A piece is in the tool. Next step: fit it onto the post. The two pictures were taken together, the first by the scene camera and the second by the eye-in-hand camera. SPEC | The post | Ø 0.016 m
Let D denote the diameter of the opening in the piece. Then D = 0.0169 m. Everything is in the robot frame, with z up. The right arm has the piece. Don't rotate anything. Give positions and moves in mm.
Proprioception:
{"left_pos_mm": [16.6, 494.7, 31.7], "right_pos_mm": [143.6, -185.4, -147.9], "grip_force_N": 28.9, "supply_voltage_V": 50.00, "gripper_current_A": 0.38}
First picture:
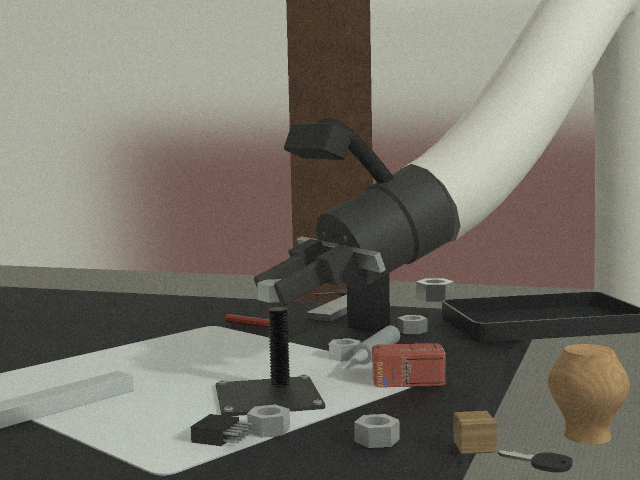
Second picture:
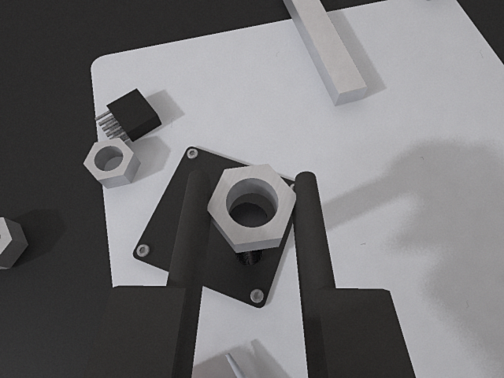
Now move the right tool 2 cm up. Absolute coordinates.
[143.6, -185.4, -127.9]
